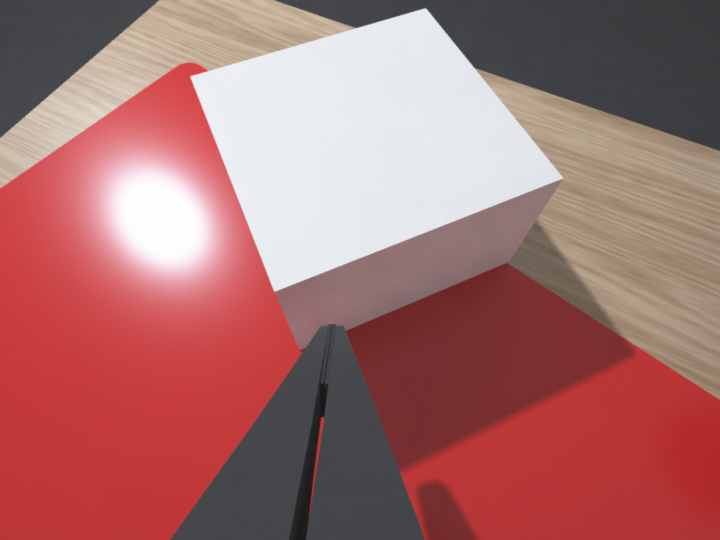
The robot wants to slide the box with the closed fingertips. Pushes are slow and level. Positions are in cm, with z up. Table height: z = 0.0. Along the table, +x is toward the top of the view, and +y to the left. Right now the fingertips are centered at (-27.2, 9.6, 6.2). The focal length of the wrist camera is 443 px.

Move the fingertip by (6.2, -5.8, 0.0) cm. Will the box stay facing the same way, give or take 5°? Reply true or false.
false

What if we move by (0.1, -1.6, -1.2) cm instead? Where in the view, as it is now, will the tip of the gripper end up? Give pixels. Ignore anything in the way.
(375, 345)
